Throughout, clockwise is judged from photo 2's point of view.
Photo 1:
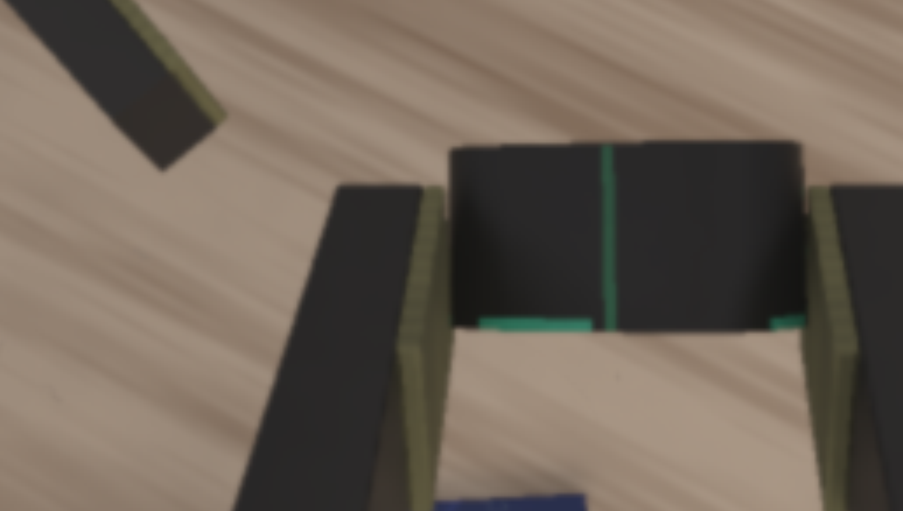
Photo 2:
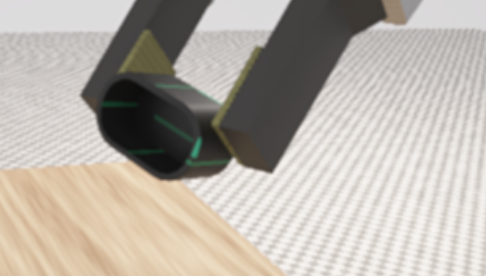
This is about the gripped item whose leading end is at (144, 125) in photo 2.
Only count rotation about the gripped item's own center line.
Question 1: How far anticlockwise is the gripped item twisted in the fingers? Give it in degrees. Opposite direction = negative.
-17

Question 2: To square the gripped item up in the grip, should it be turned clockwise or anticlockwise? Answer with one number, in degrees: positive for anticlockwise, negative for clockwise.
17
